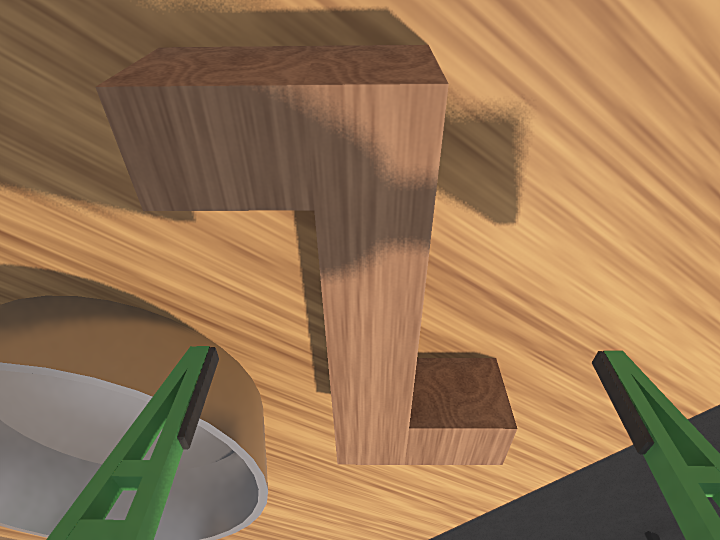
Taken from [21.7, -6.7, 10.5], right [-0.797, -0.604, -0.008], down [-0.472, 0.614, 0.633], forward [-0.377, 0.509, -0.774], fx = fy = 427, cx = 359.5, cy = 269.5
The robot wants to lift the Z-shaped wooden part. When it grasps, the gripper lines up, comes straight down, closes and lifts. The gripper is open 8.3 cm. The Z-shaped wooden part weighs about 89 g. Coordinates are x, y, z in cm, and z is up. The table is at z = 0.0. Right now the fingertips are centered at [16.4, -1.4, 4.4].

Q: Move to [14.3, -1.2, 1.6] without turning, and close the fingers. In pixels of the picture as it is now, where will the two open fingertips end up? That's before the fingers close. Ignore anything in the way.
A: [308, 309] and [593, 312]

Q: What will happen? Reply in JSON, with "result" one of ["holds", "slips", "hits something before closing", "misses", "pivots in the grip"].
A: {"result": "holds"}

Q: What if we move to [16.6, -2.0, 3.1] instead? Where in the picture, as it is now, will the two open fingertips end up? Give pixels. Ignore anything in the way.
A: [237, 290] and [590, 294]

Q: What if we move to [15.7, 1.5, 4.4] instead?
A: [197, 419] and [513, 422]

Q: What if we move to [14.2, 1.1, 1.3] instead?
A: [271, 344] and [526, 347]

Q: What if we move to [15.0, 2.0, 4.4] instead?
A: [212, 436] and [516, 439]

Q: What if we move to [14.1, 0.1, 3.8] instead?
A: [279, 399] and [587, 403]

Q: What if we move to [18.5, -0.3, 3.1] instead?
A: [133, 297] and [481, 301]
